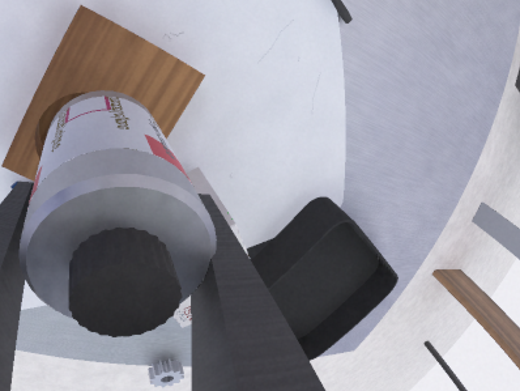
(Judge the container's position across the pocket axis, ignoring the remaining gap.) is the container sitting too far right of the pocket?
yes
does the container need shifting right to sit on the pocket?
no
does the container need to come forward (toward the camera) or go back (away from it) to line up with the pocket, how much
back, 7.1 mm
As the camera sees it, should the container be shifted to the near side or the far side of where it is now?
the far side
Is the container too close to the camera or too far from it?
Too close
